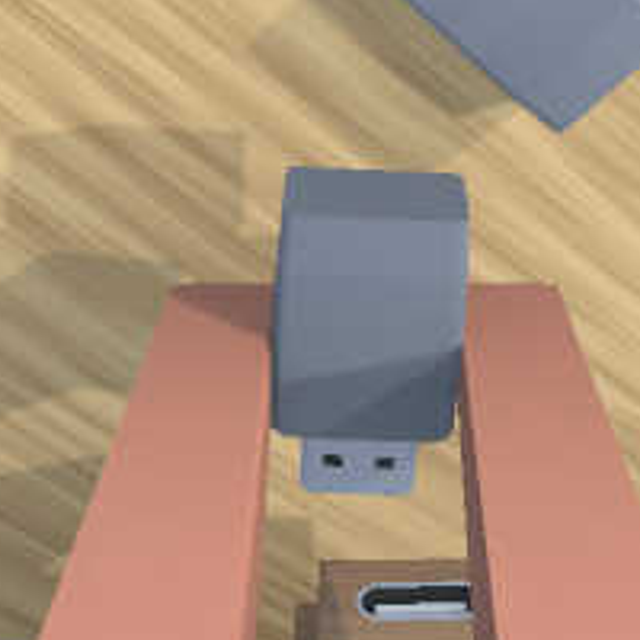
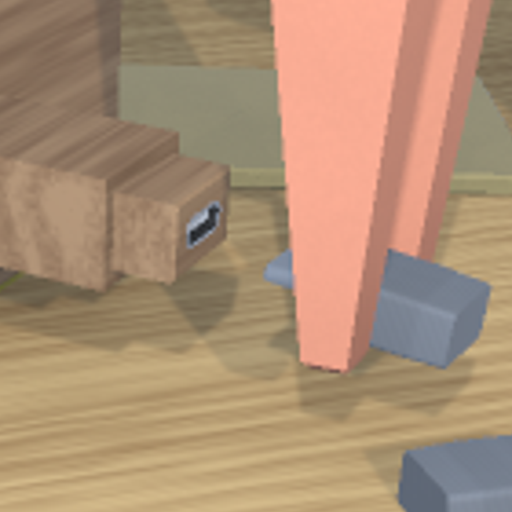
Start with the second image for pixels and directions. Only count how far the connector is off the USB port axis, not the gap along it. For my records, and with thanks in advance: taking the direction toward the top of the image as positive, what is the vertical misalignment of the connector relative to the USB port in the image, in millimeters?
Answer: -2.4 mm
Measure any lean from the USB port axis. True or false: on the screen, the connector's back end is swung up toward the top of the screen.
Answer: False
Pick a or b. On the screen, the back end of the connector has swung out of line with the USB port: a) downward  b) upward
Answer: a
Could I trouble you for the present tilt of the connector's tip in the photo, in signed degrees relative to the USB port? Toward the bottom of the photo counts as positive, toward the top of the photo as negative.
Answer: -5.3°
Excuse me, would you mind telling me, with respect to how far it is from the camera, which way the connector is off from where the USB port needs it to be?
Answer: Too far from the camera
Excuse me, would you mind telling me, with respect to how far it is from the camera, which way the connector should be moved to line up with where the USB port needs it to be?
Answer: Nearer the camera
